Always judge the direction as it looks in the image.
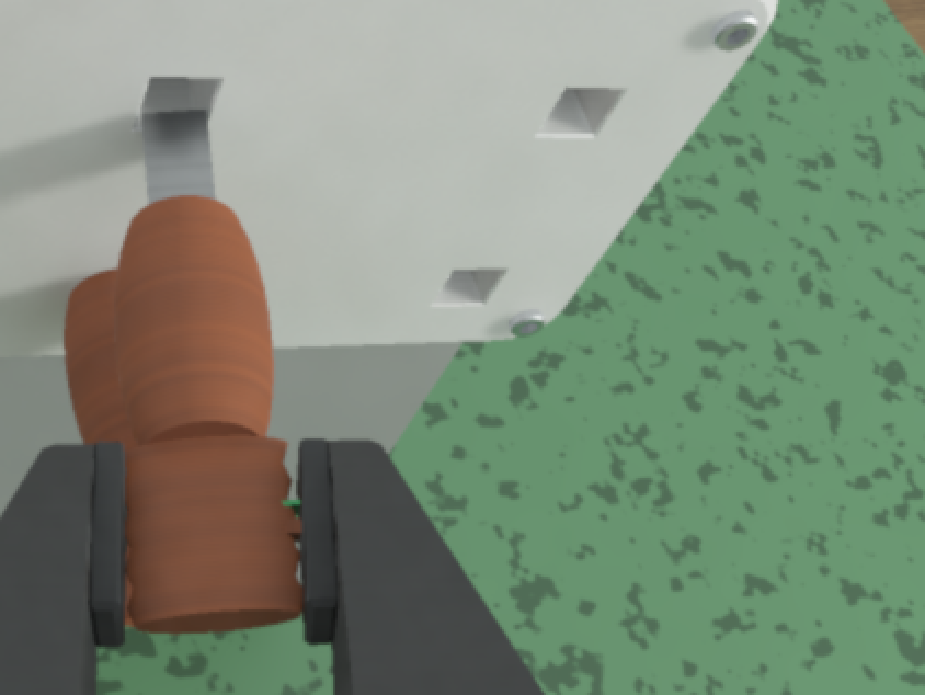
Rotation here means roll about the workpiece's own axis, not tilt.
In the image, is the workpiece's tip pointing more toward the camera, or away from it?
away
